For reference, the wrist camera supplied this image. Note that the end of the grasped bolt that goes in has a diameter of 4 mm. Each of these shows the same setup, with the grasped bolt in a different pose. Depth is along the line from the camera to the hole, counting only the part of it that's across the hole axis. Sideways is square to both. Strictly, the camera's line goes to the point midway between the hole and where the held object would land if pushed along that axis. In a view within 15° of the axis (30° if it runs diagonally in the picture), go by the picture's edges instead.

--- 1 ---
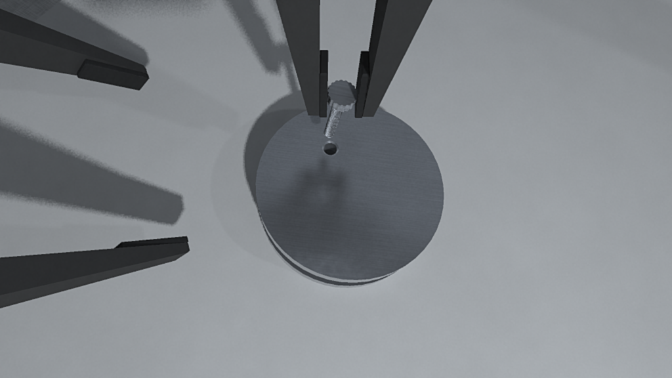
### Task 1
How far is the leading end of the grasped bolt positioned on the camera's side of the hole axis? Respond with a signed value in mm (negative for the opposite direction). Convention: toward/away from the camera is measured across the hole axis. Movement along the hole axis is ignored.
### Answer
0.5
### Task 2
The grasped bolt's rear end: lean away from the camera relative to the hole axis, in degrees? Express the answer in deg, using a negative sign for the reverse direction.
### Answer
0
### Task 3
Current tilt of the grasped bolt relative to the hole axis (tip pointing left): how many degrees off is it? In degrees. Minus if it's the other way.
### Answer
4
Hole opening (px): (330, 148)
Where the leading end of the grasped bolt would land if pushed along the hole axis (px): (325, 148)

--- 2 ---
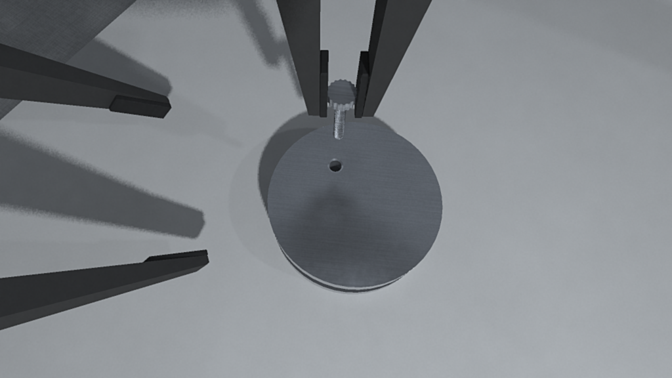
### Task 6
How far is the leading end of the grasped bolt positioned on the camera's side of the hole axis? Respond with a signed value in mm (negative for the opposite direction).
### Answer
0.0
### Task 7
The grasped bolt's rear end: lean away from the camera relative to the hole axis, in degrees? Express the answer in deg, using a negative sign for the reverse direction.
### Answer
0
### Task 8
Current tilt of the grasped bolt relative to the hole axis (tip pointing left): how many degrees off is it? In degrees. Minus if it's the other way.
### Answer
0
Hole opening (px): (335, 165)
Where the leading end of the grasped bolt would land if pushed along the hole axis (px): (335, 165)

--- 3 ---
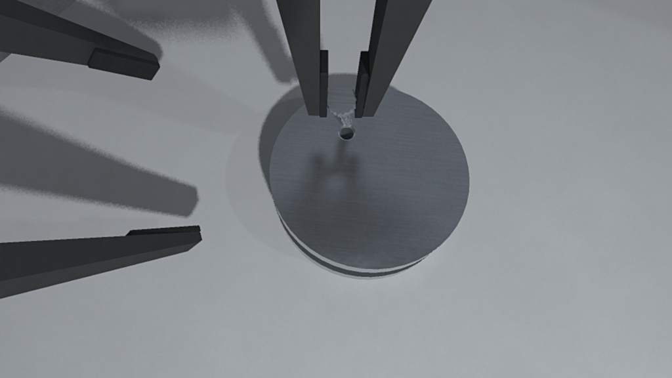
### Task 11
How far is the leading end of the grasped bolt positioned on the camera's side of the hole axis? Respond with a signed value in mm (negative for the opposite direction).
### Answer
-1.9
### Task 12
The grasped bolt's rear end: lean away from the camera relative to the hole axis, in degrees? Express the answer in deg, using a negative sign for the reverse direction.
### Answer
-16
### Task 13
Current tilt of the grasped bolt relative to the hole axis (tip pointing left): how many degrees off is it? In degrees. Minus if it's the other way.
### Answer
-6
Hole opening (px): (346, 132)
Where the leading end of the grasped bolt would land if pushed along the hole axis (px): (346, 128)

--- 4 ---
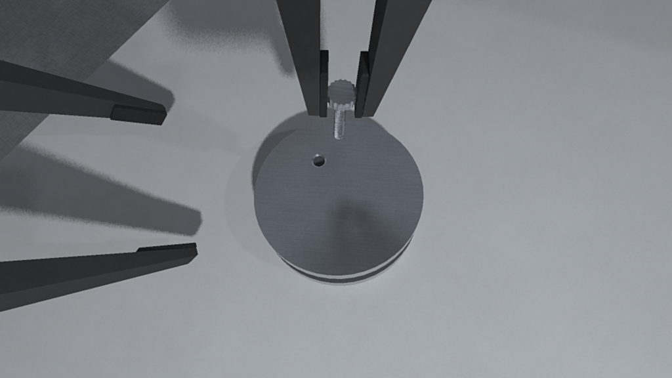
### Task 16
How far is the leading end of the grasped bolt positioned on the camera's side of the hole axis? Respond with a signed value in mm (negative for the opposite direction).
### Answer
7.7
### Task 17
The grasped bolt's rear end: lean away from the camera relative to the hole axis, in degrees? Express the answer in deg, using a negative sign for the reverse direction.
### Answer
-3
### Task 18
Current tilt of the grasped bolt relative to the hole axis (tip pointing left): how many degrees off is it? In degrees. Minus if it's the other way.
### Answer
5
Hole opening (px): (318, 160)
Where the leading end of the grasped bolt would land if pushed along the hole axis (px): (342, 172)

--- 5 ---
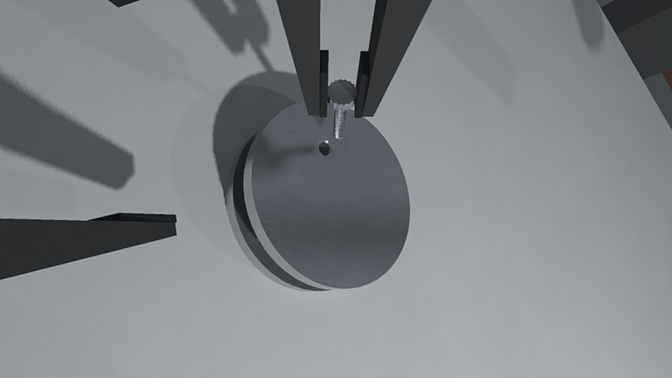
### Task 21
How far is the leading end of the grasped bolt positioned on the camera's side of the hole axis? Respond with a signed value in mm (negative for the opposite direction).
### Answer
-1.7
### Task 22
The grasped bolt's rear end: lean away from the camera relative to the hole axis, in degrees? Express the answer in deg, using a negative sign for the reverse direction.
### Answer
-25
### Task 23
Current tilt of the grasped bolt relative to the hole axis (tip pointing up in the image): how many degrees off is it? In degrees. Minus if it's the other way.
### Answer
-23
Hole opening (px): (325, 147)
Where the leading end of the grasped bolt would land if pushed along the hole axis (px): (325, 142)

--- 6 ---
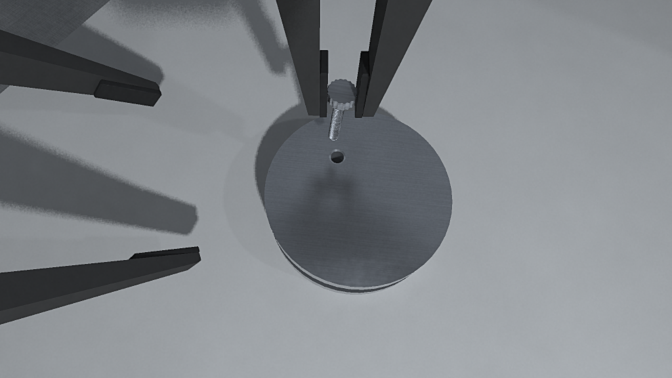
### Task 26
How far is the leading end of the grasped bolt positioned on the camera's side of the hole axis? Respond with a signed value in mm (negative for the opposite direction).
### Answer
-0.7
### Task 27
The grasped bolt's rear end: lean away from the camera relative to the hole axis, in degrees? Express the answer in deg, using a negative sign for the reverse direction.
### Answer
2
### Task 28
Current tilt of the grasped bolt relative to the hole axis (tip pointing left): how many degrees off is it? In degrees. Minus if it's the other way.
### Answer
4
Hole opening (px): (337, 156)
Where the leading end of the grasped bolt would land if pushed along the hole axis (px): (331, 154)
